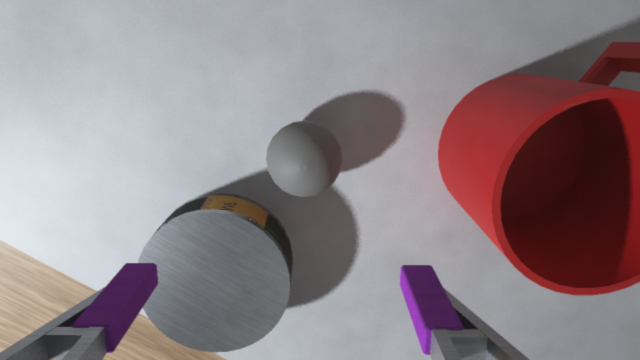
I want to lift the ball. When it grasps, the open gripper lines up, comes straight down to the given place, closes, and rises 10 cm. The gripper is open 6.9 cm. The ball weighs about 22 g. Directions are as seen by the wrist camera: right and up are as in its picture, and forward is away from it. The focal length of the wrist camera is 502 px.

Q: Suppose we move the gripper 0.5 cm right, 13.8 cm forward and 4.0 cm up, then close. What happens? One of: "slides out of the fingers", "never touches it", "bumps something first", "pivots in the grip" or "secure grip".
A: secure grip

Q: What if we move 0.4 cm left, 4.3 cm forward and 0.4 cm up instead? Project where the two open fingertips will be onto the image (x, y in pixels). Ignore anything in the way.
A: (184, 241) and (371, 243)

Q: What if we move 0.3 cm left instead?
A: (148, 273) and (390, 275)

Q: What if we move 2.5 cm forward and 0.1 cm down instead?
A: (181, 263) and (388, 264)

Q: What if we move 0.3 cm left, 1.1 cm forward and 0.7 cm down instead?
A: (159, 288) and (385, 290)

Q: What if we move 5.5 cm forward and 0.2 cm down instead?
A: (202, 253) and (377, 255)

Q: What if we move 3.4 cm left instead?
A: (39, 273) and (281, 275)
